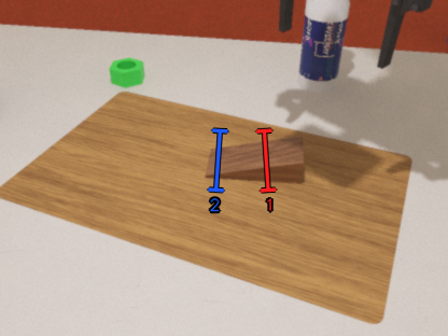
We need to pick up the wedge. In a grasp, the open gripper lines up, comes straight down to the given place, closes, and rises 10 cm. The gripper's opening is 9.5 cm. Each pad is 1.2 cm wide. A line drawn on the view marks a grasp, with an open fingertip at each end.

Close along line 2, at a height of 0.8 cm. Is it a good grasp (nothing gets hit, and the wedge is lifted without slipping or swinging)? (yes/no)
no
